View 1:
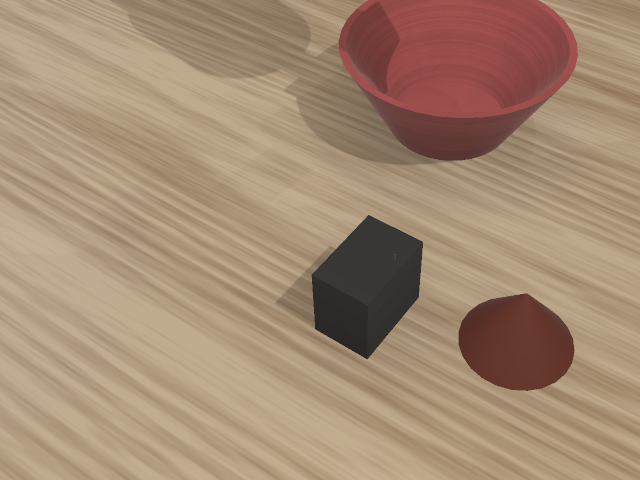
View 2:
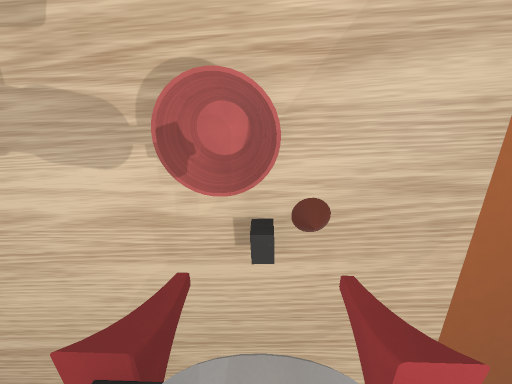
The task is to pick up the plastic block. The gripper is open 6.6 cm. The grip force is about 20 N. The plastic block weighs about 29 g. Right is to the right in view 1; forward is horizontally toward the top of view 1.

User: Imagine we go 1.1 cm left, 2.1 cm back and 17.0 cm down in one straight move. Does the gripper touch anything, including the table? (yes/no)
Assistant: yes
